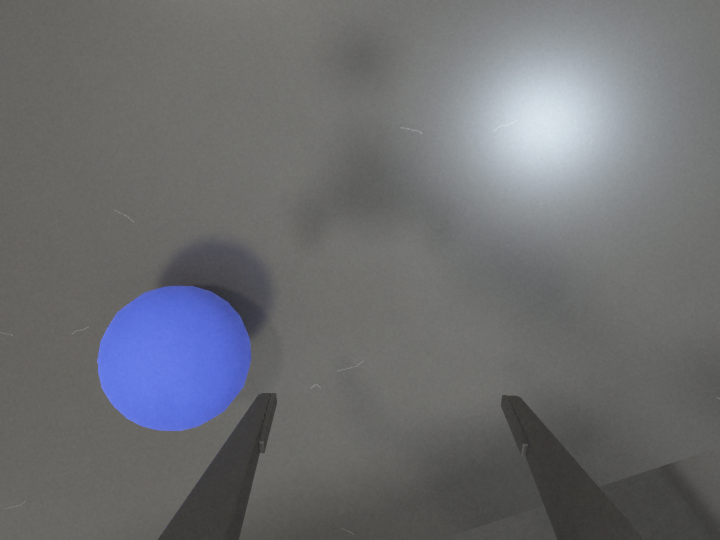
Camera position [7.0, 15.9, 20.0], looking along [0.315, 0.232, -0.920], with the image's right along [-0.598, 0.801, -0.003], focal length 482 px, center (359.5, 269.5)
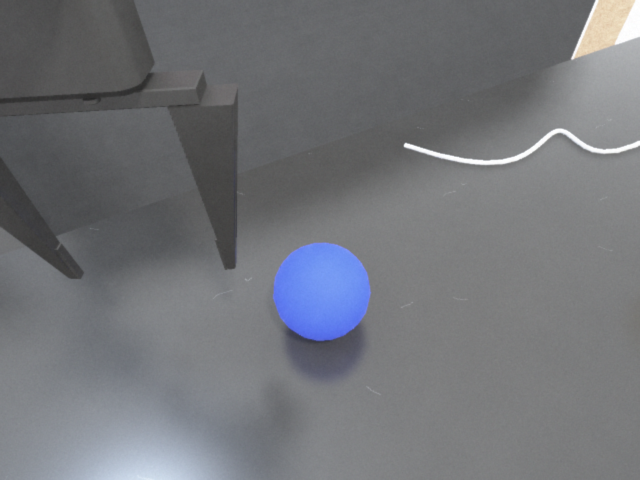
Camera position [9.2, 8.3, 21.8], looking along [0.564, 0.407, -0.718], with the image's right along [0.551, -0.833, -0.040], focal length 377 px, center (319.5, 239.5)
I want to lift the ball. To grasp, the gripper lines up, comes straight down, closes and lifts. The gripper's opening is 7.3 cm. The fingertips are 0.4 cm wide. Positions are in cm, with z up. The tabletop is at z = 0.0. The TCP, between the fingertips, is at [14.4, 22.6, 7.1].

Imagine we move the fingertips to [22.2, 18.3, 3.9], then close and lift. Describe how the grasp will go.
A finger catches its edge, and pushes it aside.
